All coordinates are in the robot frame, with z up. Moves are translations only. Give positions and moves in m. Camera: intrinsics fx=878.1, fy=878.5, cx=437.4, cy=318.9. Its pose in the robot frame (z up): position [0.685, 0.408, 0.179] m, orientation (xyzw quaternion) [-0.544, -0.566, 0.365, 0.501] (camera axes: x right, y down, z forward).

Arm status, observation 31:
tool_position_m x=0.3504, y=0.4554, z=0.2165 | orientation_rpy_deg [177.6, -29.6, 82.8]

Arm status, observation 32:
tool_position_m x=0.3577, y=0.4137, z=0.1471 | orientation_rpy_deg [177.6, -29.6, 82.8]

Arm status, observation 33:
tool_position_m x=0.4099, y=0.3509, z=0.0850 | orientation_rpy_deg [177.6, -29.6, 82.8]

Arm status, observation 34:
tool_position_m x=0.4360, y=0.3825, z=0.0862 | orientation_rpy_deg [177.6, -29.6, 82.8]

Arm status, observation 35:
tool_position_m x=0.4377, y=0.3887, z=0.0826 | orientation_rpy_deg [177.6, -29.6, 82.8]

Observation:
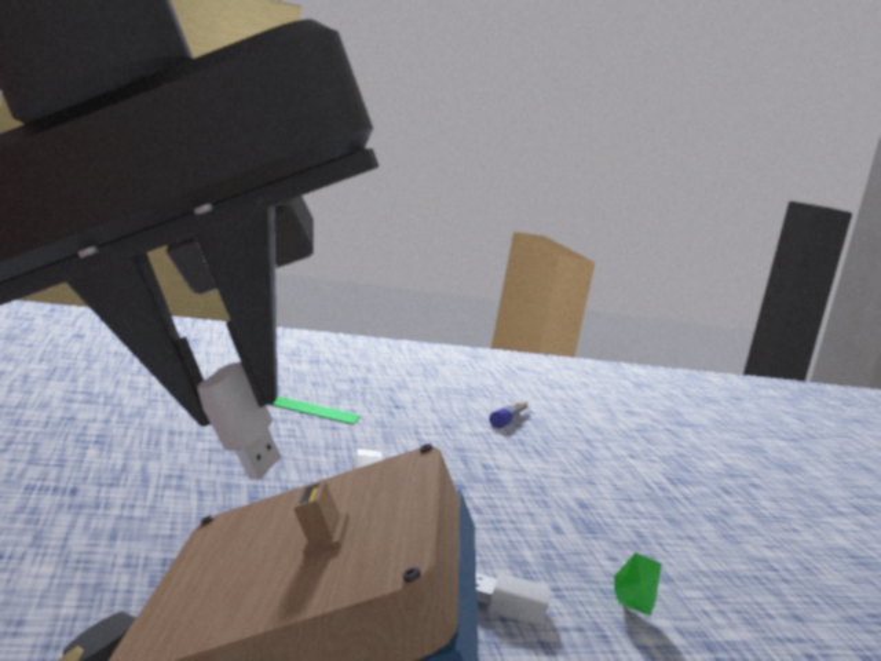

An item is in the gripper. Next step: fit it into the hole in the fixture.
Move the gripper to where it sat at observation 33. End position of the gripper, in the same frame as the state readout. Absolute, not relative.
x=0.4099, y=0.3509, z=0.0850

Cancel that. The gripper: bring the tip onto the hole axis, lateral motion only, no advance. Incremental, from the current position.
x=0.0027, y=0.0084, z=0.0049

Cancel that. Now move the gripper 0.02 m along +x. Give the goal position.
x=0.4577, y=0.3887, z=0.0826
